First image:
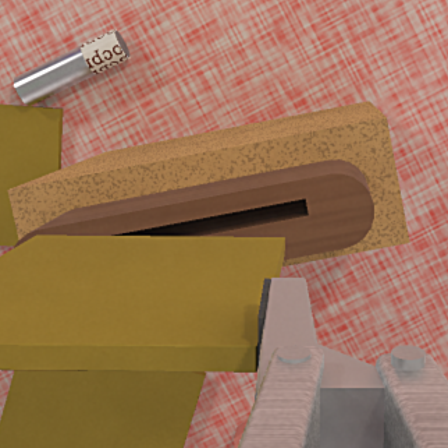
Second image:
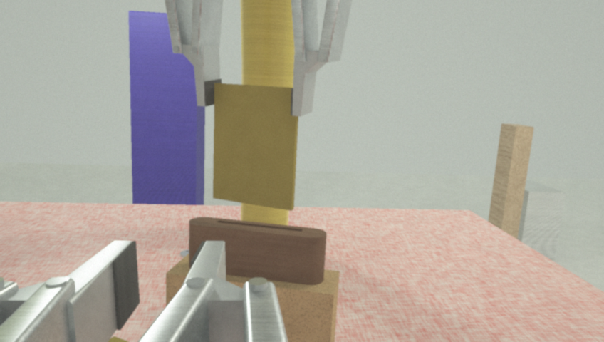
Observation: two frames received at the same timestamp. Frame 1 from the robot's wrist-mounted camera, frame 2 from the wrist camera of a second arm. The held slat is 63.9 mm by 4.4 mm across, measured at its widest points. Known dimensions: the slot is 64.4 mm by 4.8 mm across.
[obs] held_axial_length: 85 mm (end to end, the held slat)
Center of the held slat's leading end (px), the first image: (160, 244)
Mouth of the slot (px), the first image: (192, 228)
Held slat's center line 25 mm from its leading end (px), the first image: (139, 267)
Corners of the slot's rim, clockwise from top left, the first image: (77, 241), (305, 198), (308, 215), (81, 258)
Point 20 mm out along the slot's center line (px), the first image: (180, 244)
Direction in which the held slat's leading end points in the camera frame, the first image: [0.00, -0.10, 1.00]
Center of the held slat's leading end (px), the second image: (252, 203)
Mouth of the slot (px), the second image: (259, 225)
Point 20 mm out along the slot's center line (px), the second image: (260, 199)
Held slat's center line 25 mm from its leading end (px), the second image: (253, 170)
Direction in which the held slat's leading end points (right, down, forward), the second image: [-0.05, 0.98, 0.20]
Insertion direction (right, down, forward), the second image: [-0.05, 0.98, 0.20]
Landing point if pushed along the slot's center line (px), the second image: (251, 224)
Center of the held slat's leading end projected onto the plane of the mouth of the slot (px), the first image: (172, 232)
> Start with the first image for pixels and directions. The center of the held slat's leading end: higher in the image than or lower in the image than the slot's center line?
Lower
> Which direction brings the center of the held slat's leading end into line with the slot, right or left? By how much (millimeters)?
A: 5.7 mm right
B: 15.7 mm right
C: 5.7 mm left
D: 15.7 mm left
A
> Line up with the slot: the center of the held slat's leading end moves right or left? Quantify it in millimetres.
Right, 5.7 mm
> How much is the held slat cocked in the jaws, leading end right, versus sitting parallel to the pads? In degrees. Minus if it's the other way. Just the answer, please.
1
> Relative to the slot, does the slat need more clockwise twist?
No.
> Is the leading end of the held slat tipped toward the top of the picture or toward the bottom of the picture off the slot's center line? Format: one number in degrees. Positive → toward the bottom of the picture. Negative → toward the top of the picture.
0
